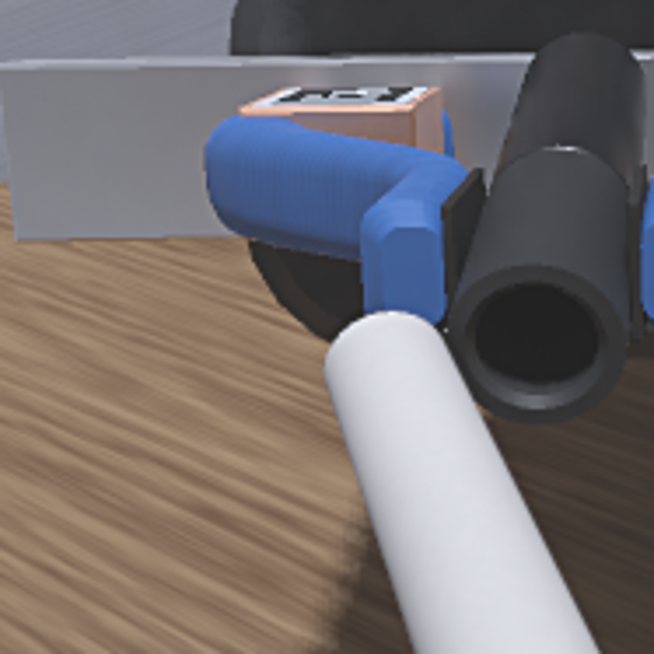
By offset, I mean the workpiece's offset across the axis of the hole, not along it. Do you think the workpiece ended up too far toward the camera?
No
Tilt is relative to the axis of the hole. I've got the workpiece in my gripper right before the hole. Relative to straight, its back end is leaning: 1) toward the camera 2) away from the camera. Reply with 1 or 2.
1
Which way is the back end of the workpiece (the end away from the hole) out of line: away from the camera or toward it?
Toward it
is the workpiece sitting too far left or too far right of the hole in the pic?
too far left
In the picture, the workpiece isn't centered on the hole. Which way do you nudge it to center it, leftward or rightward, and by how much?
Rightward, 9.2 mm
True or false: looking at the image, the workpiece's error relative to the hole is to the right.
False
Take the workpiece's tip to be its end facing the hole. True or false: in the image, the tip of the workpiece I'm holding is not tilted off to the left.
False
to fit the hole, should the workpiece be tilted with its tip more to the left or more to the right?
right
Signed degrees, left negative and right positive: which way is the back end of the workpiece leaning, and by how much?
+20°
